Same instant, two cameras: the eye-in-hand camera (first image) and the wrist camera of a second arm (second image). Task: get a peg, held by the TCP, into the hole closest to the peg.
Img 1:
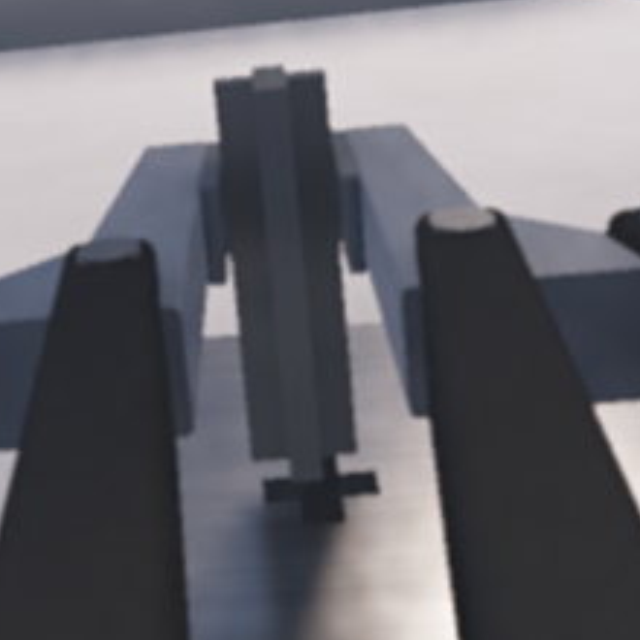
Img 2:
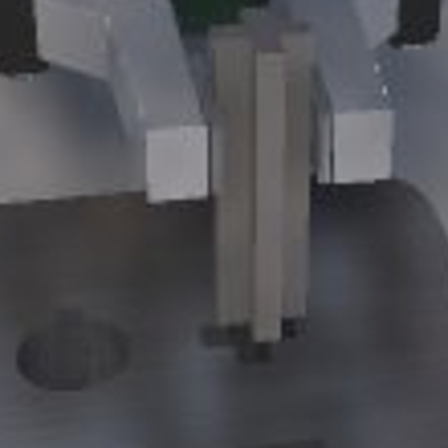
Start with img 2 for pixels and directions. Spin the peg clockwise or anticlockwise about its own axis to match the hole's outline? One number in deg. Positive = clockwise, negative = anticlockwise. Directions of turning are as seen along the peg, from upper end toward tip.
0
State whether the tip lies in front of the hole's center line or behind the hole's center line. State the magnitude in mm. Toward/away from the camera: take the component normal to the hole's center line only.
0.8 mm in front
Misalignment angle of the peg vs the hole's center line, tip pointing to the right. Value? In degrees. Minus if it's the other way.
0
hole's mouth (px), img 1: (320, 486)
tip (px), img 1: (304, 449)
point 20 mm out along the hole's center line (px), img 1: (305, 316)
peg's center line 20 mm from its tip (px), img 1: (287, 278)
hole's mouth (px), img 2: (248, 332)
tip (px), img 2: (260, 312)
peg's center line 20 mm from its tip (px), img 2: (261, 187)
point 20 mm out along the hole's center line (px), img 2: (248, 209)
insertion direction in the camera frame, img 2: [-0.06, 0.84, 0.54]
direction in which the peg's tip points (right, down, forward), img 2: [-0.06, 0.84, 0.54]
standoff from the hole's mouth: 4.0 mm
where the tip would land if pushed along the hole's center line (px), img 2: (260, 336)
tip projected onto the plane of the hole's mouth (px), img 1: (307, 481)
